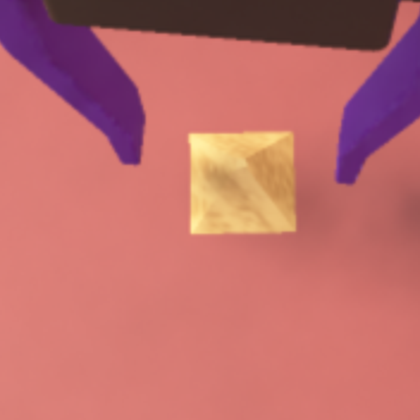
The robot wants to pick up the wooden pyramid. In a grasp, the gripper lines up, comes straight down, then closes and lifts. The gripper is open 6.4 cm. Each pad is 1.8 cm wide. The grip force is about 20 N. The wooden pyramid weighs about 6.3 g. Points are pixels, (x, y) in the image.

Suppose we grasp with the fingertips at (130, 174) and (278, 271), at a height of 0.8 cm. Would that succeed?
No.
